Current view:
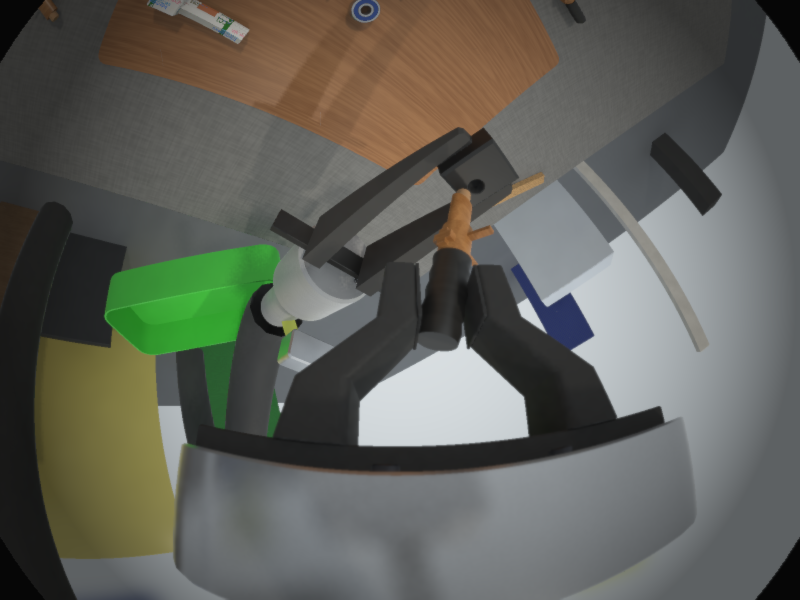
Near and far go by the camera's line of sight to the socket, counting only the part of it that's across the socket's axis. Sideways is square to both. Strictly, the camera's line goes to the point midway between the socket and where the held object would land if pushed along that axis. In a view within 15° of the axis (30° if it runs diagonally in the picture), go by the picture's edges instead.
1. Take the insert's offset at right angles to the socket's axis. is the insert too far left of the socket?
yes
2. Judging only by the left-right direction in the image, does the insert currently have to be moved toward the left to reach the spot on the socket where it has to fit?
No
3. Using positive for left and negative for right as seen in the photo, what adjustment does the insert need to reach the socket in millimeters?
-6.7 mm
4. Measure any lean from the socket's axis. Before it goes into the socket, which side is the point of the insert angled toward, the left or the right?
It's angled toward the right.
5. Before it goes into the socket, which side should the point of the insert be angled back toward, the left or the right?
It should be angled back toward the left.
